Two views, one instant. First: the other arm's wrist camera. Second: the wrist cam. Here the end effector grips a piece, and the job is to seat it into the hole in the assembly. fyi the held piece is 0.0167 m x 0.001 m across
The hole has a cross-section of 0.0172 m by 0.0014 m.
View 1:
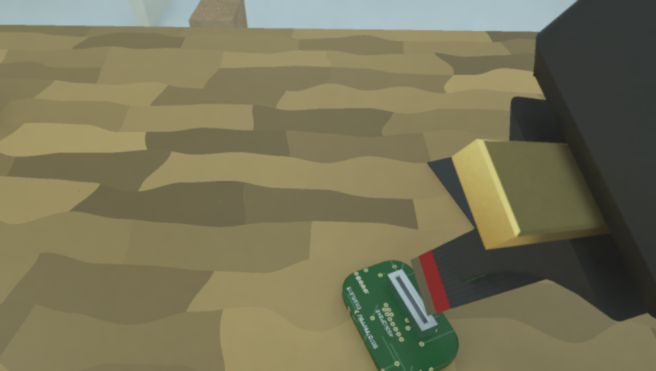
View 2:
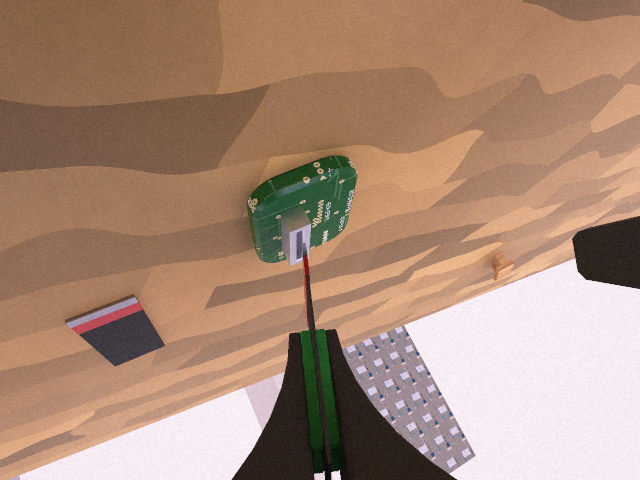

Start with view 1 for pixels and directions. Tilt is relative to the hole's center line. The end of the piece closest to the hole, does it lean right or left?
It leans left.
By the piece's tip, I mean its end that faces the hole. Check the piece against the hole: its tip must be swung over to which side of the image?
Right
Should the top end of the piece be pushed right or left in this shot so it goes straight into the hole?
Left.
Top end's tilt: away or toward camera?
toward
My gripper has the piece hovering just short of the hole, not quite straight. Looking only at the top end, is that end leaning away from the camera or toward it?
Toward the camera.
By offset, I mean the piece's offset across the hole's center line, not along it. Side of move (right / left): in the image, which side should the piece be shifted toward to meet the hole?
Left
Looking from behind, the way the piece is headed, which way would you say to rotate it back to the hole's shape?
Counterclockwise.
